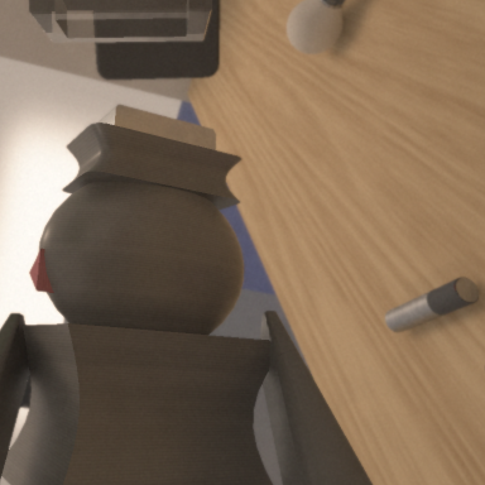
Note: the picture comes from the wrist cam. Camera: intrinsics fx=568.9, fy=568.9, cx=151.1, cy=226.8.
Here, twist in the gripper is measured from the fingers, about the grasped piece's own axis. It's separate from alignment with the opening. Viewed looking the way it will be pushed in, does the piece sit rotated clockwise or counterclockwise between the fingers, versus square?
clockwise

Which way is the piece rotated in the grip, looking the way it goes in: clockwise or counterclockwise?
clockwise

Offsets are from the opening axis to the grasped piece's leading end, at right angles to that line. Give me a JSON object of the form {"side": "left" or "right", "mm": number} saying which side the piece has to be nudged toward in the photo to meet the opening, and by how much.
{"side": "left", "mm": 6.7}

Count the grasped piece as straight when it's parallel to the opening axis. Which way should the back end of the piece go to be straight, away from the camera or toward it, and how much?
Away from the camera, 16 degrees.

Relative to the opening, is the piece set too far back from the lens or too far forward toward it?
Too far back from the lens, 5.3 mm.

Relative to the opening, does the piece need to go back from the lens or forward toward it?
Forward toward the lens, 5.3 mm.

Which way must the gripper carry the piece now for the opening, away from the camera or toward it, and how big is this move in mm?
Toward the camera, 5.3 mm.

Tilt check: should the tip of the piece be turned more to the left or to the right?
left

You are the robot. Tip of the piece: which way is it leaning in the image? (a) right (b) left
a

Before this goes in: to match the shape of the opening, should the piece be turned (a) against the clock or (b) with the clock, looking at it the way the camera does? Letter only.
a
